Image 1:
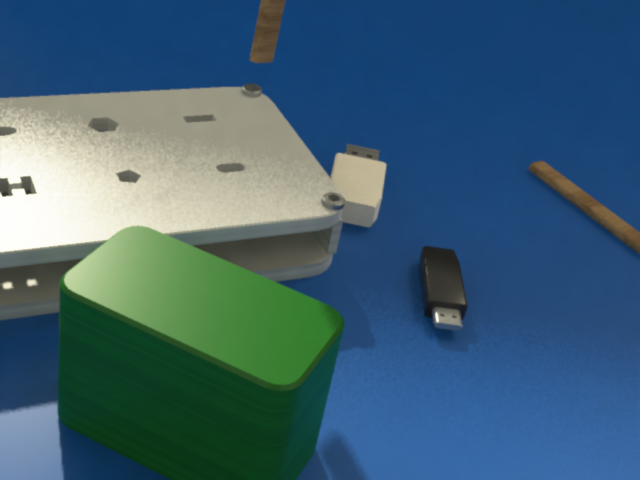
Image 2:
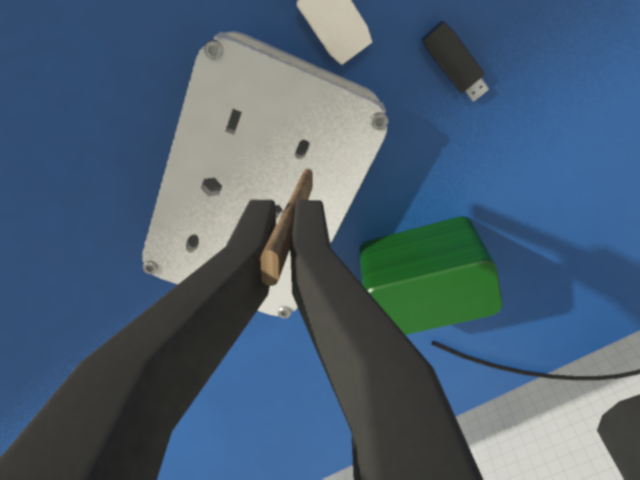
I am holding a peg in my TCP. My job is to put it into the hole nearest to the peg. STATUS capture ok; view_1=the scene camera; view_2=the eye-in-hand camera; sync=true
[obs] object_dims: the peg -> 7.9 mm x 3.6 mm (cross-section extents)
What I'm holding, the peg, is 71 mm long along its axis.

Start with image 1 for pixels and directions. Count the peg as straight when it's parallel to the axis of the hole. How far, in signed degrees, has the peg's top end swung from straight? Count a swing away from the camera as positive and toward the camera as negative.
+9°
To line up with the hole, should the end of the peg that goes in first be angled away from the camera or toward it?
away
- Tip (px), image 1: [261, 60]
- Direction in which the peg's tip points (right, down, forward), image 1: [-0.22, 0.88, 0.42]
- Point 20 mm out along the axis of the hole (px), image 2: [299, 168]
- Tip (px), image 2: [307, 179]
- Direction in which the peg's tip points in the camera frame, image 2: [0.08, -0.35, 0.93]
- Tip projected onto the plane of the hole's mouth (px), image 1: [245, 170]
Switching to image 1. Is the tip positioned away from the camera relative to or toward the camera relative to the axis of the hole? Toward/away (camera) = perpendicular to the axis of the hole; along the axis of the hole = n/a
Toward
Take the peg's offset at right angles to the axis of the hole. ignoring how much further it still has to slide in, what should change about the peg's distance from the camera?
make it farther
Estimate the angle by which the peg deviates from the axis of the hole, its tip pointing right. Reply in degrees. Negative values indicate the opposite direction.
-3
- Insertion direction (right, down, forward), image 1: [-0.16, 0.80, 0.57]
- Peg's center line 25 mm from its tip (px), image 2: [298, 201]
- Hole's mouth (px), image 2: [302, 149]
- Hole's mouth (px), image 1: [230, 167]
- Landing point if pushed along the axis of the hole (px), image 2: [311, 143]
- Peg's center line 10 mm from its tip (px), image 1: [268, 25]
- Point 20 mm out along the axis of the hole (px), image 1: [238, 109]
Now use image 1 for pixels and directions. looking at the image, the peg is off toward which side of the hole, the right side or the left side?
the right side
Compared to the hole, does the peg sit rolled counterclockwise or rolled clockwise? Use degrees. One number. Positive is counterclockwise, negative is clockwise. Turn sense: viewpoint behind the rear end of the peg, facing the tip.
23
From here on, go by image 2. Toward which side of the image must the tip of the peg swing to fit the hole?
Left
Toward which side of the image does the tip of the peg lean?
Right
